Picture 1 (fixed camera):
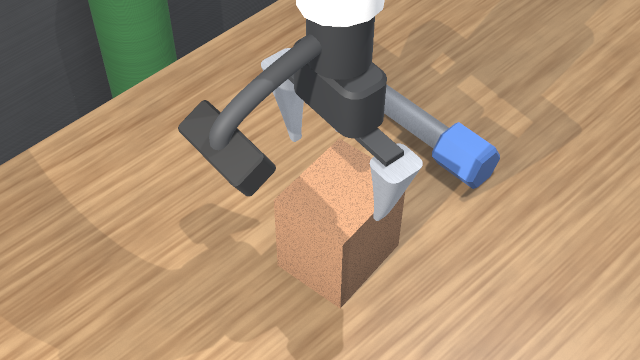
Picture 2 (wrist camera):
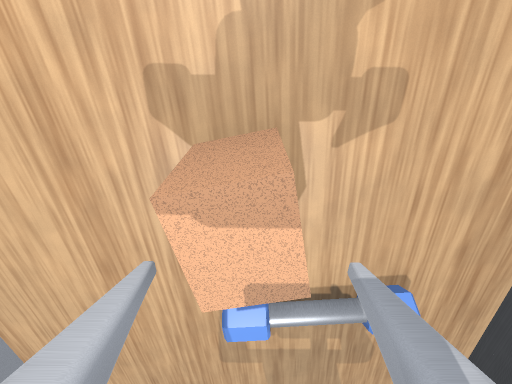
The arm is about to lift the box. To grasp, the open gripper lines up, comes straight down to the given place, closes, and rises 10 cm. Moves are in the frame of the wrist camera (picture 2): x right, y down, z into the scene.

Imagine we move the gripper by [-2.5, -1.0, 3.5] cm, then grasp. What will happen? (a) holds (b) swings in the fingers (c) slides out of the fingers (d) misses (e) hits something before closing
e

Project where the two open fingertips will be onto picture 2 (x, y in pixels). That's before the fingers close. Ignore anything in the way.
[140, 234] and [289, 235]

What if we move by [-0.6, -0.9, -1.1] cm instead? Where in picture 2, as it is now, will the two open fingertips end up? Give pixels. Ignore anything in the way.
[132, 253] and [345, 255]

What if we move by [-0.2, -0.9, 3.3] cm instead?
[174, 236] and [325, 237]

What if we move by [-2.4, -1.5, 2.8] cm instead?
[135, 228] and [291, 229]

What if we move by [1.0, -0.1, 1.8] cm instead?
[187, 254] and [354, 255]

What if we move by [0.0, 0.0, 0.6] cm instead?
[160, 262] and [343, 264]
